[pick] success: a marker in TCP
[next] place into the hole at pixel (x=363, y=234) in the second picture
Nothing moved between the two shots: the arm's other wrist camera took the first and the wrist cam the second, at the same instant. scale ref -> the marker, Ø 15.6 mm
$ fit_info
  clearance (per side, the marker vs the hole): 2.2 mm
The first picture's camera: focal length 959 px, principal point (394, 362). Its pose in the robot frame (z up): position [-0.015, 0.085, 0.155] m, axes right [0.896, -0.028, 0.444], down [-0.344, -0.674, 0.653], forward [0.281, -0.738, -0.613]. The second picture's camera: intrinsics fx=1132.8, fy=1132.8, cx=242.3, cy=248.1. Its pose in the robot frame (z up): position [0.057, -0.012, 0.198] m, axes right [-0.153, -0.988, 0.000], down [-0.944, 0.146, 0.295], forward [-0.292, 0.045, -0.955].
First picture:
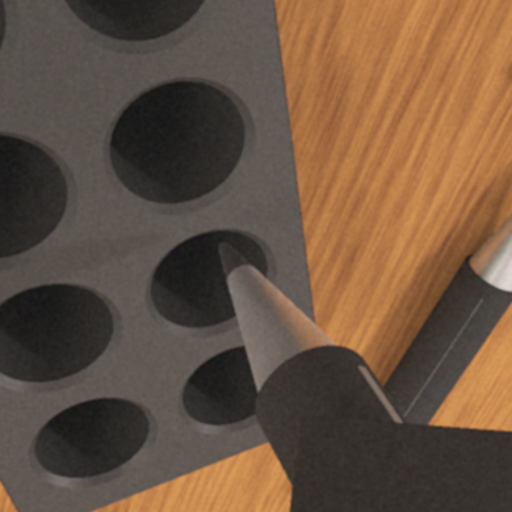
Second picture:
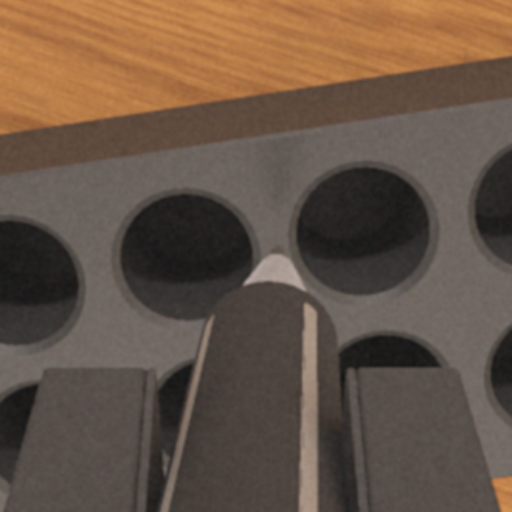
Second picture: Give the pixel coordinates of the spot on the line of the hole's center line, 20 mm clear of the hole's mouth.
(379, 277)

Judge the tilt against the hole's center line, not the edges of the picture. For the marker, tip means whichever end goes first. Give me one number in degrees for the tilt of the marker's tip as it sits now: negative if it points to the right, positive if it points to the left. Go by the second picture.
-3.5°

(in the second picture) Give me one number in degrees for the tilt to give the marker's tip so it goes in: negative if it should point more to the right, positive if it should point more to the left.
+3.5°

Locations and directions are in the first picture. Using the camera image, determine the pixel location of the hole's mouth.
(213, 285)

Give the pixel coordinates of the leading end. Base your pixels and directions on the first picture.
(223, 246)

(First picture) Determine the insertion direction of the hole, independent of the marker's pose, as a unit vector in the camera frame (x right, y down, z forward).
[-0.44, -0.65, 0.61]

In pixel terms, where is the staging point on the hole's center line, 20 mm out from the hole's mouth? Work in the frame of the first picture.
(256, 364)

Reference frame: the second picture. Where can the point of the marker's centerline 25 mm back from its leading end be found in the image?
(272, 313)

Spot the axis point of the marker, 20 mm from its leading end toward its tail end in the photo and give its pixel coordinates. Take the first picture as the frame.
(270, 323)

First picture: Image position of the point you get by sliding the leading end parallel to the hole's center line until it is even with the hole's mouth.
(208, 221)

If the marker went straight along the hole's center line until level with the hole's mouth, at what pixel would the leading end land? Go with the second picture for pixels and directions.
(277, 237)

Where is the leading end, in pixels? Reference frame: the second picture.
(278, 250)

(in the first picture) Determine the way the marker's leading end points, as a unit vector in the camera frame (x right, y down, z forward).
[-0.44, -0.61, 0.66]
